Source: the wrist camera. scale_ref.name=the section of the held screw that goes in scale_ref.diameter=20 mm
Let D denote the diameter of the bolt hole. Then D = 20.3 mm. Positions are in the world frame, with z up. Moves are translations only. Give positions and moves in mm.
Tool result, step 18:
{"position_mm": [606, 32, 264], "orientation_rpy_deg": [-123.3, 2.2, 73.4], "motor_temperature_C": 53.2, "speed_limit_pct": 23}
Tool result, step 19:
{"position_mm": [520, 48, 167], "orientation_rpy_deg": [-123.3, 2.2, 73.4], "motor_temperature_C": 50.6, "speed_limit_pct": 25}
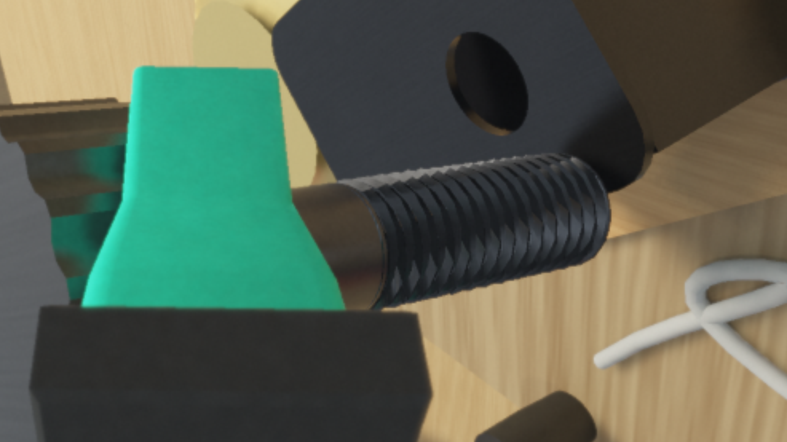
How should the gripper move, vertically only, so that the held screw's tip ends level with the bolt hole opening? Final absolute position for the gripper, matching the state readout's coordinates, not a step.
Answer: [520, 48, 162]
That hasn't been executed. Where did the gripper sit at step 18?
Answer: [606, 32, 264]
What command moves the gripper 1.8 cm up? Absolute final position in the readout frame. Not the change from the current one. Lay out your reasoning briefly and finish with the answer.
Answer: Now at [520, 48, 167]
Move by [0, 0, 18]
x: 520 + 0 = 520
y: 48 + 0 = 48
z: 167 + 18 = 185
Answer: [520, 48, 185]
